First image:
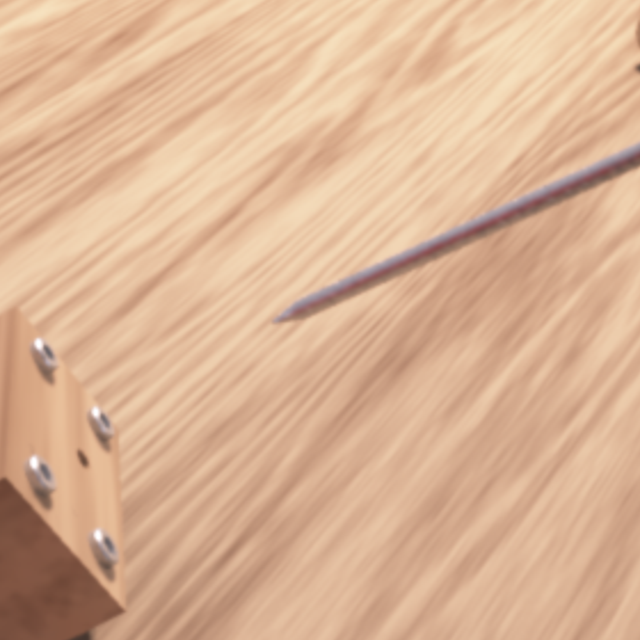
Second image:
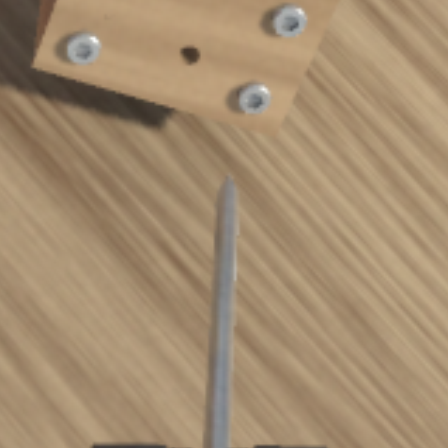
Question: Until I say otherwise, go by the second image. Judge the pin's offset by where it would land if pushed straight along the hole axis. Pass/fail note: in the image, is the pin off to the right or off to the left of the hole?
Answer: Off to the right
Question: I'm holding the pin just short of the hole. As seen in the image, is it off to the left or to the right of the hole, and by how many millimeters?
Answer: To the right, 4 mm
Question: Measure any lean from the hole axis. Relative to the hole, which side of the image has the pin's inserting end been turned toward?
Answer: Right
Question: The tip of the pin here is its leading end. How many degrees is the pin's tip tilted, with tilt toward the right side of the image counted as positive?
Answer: 5°
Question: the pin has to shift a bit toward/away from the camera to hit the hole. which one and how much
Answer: away, 1 mm
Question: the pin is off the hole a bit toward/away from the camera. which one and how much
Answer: toward, 1 mm
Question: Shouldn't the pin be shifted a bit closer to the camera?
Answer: No
